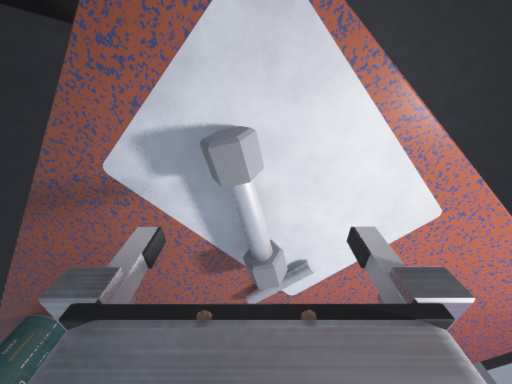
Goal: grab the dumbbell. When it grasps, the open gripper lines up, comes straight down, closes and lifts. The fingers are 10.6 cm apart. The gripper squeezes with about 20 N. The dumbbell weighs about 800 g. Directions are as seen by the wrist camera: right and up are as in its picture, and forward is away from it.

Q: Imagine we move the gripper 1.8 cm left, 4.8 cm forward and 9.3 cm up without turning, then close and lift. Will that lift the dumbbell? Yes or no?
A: No

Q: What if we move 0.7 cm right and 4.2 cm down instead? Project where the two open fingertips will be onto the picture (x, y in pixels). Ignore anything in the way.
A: (177, 307) and (360, 307)

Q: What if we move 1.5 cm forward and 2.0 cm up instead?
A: (175, 198) and (337, 198)

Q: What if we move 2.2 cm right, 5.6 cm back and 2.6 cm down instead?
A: (151, 360) and (507, 360)

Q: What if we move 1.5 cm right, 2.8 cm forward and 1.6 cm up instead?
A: (203, 203) and (351, 203)

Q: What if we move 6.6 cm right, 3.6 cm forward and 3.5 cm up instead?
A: (273, 177) and (413, 177)

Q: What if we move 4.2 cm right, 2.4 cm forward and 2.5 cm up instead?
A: (241, 190) and (392, 190)

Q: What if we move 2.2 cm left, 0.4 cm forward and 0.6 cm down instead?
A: (130, 241) and (307, 241)
